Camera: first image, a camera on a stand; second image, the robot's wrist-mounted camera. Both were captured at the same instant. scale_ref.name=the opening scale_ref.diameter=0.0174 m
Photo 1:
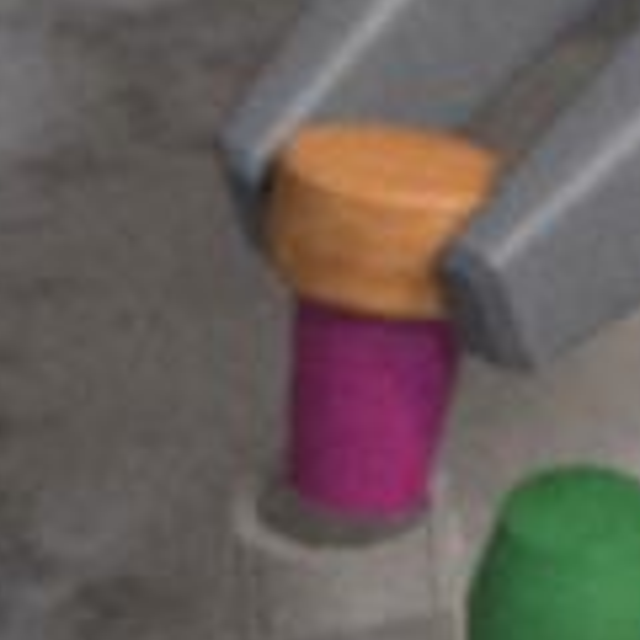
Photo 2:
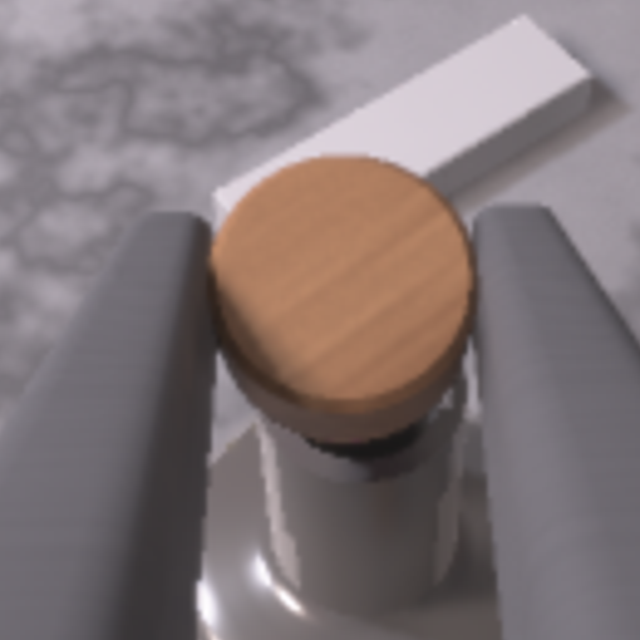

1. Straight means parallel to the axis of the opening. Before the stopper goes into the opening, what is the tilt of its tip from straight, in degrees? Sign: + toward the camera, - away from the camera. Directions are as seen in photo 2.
-15.5°
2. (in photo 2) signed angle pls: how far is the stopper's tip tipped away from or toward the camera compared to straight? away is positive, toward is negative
+15.5°
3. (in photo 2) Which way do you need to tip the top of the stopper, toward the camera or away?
away
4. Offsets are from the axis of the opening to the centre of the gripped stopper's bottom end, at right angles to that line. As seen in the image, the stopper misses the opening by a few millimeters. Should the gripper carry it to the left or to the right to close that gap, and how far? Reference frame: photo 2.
To the right, 1.7 mm
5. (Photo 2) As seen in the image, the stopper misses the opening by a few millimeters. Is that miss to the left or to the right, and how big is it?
To the left, 1.7 mm
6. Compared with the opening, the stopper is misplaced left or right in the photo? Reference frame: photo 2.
Left
